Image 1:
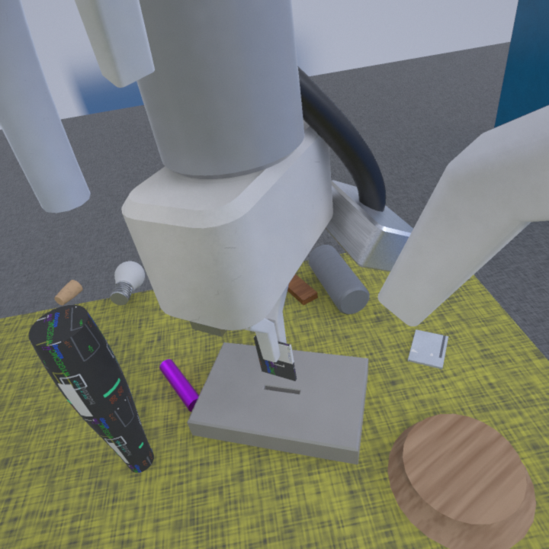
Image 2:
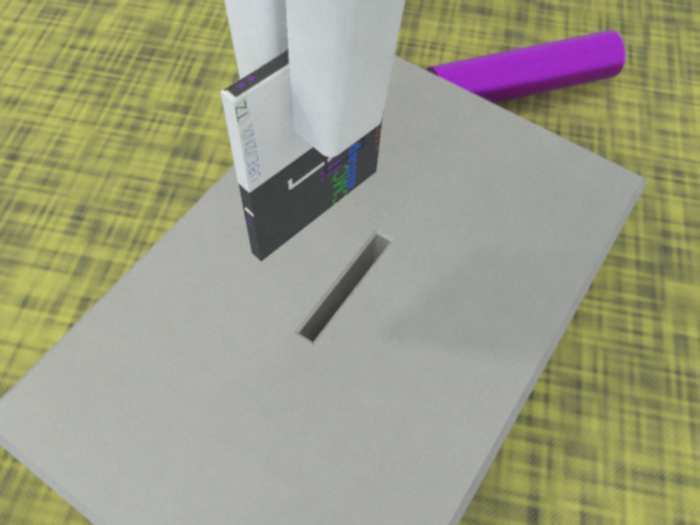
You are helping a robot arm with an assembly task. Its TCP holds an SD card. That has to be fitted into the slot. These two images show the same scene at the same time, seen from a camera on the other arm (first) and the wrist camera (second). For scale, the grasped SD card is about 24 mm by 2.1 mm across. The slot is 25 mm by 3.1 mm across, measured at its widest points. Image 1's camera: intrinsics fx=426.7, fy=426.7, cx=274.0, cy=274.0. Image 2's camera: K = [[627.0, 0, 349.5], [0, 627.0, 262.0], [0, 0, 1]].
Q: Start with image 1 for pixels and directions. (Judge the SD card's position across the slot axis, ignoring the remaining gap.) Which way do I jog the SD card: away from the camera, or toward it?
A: away

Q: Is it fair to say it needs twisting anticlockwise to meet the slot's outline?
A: Yes

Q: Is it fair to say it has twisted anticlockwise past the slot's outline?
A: No

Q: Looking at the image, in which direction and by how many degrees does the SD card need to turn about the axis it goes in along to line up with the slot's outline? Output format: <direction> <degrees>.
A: counterclockwise 11
